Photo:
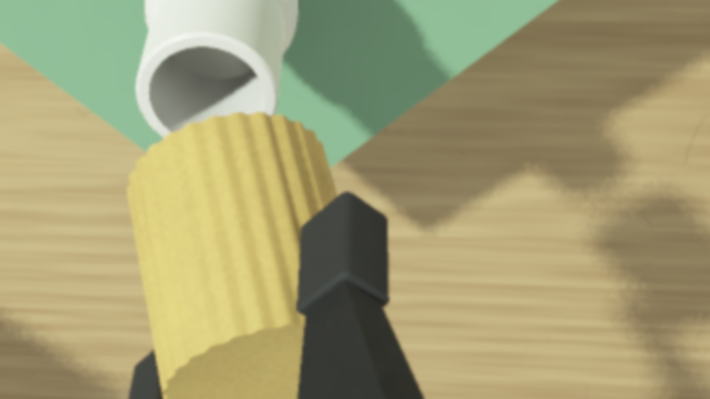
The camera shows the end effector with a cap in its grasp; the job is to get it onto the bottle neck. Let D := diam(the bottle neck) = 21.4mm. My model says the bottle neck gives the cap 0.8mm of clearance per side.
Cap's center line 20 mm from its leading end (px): (254, 300)
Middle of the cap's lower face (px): (227, 180)
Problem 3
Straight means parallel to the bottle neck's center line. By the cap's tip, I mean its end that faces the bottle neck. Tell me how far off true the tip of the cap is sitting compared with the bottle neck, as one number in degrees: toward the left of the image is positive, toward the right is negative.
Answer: 17.6°
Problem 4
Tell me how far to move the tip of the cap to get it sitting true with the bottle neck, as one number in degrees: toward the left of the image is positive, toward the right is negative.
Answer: -17.6°
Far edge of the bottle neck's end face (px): (198, 151)
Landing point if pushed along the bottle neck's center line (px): (235, 117)
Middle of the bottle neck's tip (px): (206, 98)
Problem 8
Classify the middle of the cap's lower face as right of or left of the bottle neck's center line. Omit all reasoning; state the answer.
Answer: Right
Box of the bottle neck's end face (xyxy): [138, 37, 274, 152]
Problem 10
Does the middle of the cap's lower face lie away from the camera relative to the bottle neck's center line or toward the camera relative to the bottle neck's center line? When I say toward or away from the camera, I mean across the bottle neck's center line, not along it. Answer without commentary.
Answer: Away
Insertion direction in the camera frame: [0.10, -0.78, 0.61]
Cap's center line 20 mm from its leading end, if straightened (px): (213, 280)
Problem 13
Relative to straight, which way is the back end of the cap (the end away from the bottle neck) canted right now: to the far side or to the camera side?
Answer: Far side
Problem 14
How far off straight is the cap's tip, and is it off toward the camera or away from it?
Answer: 11.6°, toward the camera
